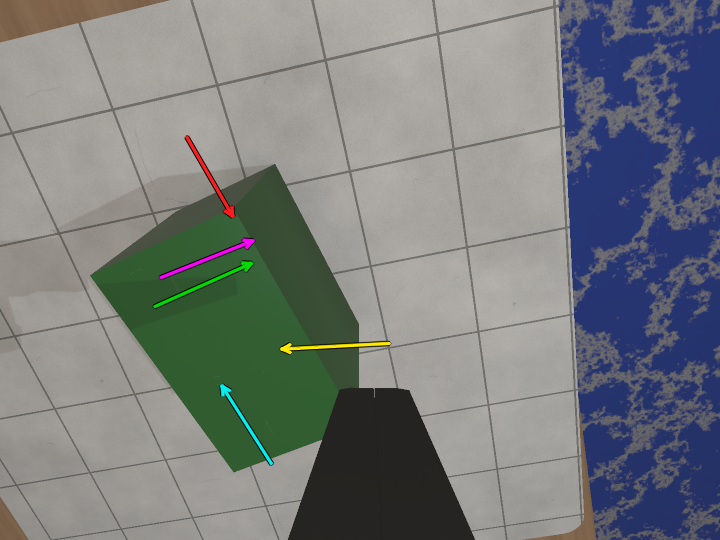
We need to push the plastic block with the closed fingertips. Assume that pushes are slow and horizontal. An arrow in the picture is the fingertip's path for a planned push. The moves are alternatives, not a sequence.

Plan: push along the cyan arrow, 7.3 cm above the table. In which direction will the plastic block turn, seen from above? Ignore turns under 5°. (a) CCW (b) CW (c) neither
b

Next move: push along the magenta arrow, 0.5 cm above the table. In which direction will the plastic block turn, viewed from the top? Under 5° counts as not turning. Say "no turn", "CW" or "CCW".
CW
